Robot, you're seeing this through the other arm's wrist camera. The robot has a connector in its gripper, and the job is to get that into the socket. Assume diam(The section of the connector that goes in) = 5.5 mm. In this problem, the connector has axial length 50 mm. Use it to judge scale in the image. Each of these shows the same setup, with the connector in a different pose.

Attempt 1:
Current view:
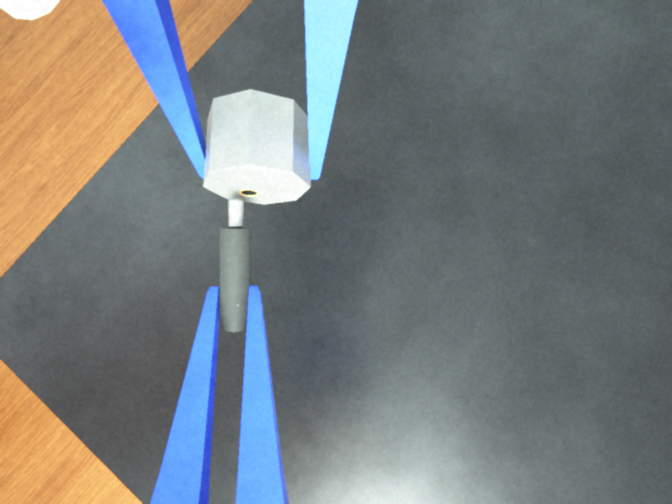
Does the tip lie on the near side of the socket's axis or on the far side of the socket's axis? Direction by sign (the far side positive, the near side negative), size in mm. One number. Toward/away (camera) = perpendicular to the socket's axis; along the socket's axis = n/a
-2.2
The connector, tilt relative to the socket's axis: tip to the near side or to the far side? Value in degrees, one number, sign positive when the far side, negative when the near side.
-17.0
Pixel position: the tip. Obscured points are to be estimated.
(236, 198)

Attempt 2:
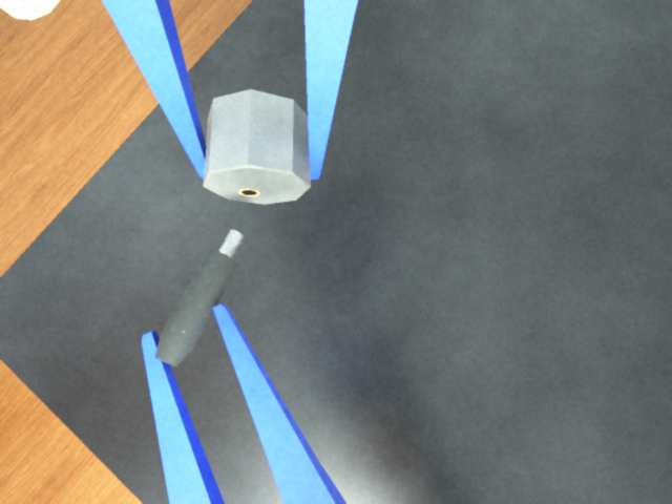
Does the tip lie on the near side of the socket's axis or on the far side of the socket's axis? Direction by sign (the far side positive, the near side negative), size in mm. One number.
-3.6
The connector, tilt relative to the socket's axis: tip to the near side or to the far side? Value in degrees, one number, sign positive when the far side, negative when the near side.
3.7
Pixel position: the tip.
(238, 231)

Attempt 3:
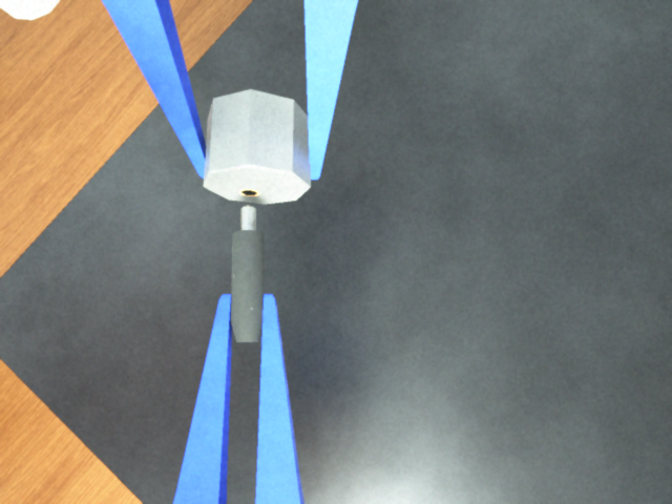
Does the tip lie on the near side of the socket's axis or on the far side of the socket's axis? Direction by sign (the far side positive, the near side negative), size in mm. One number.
-0.2
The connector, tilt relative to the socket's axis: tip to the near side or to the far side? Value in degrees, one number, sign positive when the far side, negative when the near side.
4.7
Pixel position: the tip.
(248, 207)

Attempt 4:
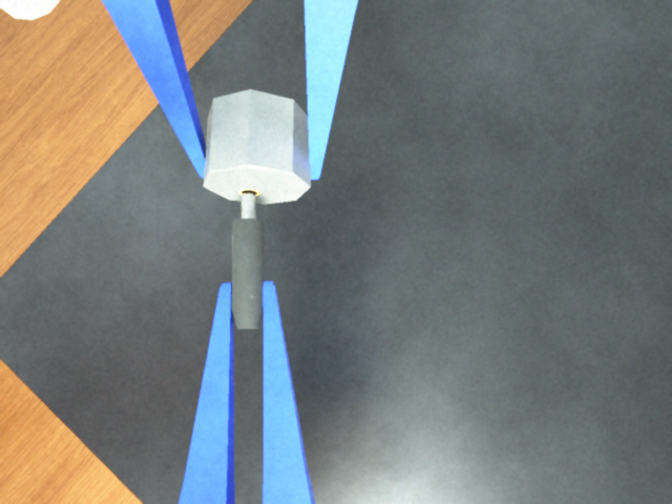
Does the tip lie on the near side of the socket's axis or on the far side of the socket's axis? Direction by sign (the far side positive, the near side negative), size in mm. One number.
-1.6
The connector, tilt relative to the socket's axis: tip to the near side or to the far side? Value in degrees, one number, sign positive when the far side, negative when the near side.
1.4
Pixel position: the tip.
(248, 194)

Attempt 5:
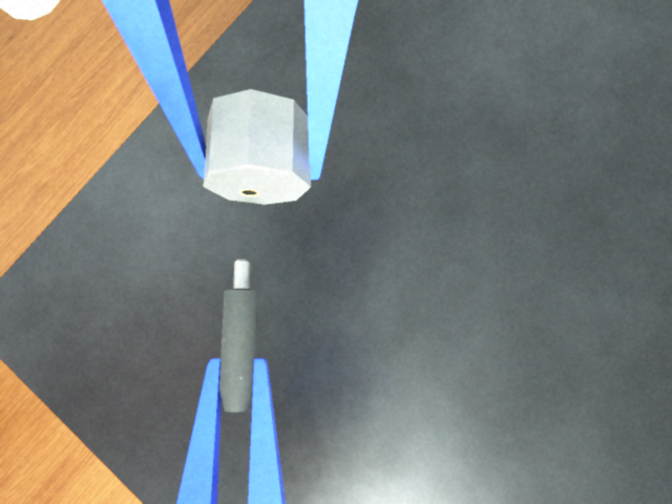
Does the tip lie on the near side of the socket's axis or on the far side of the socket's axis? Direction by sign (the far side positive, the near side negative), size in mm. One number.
-6.7
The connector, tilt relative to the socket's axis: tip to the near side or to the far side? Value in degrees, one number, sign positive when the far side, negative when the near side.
0.0
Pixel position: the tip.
(242, 260)

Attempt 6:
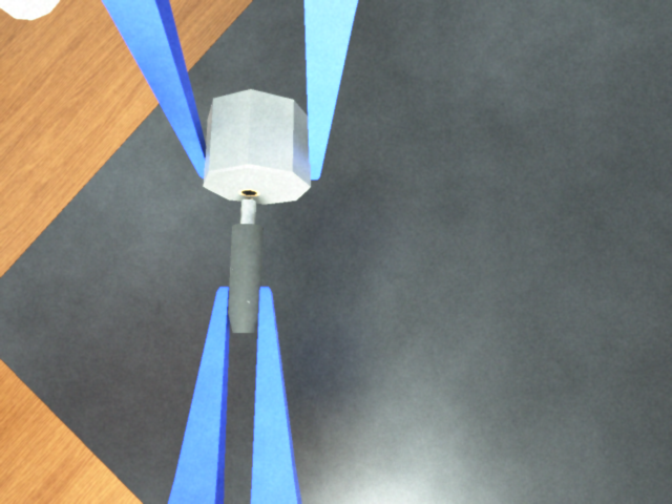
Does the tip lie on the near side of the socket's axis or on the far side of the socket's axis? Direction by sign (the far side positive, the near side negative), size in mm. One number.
0.0
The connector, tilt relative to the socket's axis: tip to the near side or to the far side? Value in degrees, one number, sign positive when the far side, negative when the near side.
0.0
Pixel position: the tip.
(249, 199)
